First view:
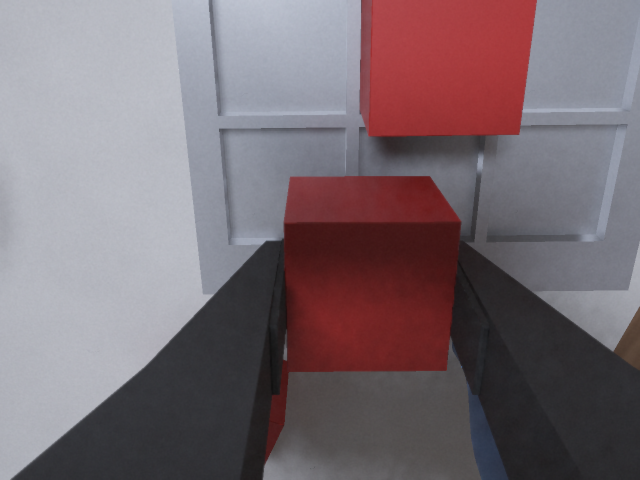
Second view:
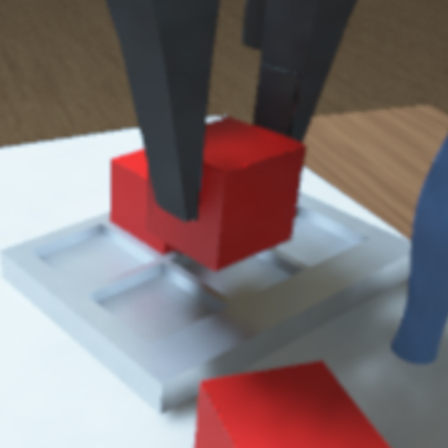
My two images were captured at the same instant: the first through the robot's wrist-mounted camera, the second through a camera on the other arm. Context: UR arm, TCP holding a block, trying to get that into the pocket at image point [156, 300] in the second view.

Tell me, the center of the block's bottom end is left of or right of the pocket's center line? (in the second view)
Right

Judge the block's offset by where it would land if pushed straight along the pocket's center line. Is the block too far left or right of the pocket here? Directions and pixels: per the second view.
right

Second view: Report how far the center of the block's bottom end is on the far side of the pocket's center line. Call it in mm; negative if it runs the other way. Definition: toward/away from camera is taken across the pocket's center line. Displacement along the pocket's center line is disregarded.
8

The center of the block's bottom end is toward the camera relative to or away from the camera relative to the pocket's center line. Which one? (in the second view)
Away

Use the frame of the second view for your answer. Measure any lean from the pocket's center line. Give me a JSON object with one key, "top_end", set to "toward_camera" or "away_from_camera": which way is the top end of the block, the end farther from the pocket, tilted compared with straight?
{"top_end": "away_from_camera"}

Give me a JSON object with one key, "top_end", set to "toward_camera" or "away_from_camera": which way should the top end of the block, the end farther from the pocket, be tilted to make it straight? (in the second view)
{"top_end": "toward_camera"}

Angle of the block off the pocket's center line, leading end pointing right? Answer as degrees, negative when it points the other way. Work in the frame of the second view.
1

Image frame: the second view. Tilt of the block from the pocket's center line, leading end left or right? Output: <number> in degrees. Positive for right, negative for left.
1

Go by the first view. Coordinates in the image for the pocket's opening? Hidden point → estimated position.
(284, 188)

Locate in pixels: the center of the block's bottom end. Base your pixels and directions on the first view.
(358, 240)

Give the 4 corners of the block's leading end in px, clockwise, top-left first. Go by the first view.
(290, 176), (429, 175), (420, 299), (292, 300)

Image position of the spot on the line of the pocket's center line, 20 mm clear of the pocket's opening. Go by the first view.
(279, 217)

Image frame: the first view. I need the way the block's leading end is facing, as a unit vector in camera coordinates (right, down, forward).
[-0.01, -0.38, 0.93]

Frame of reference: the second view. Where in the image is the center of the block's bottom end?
(217, 235)

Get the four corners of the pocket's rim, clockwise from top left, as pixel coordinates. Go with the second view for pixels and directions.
(86, 294), (162, 263), (228, 306), (149, 344)

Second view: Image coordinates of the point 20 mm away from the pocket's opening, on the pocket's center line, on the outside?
(159, 243)

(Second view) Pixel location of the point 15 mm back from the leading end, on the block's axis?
(222, 188)

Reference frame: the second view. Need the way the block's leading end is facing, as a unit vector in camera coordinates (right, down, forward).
[0.01, 0.82, 0.58]

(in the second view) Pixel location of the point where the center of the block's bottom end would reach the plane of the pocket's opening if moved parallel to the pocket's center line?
(212, 290)

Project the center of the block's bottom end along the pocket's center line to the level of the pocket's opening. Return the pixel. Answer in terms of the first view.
(353, 210)

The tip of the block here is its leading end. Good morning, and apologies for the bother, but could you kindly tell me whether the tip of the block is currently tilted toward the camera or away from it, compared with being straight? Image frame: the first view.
Away

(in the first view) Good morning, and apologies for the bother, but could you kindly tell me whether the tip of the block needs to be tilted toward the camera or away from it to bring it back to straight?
Toward

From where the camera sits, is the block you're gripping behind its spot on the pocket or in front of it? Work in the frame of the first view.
Behind

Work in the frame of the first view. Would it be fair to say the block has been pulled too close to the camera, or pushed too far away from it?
pushed

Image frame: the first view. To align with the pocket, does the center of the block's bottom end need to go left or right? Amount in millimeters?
17 mm left

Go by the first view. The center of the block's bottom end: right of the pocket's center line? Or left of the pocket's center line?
Right
